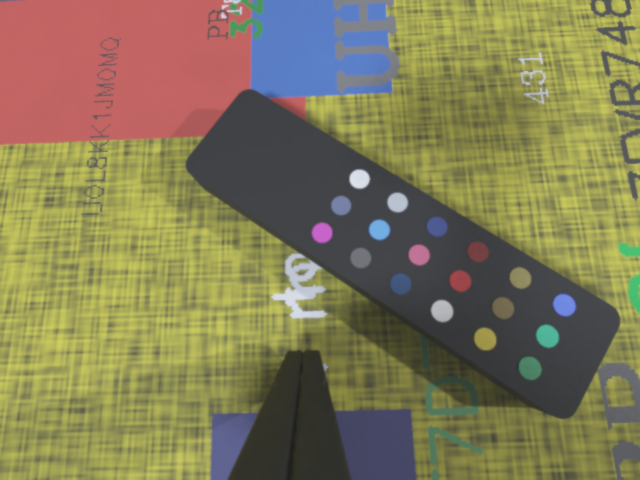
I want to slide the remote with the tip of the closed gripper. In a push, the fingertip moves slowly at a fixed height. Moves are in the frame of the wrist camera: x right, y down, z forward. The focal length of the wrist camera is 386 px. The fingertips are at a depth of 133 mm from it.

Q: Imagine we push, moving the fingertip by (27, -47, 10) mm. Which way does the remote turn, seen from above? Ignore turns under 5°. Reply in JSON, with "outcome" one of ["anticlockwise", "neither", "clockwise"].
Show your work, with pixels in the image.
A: The push goes from (304, 365) to (377, 230).
In the image, it goes mostly up.
The center of mass is at (385, 241).
The push's line passes left of the center of mass.
Pushing up, left of the center of mass, turns it clockwise.
Answer: {"outcome": "clockwise"}
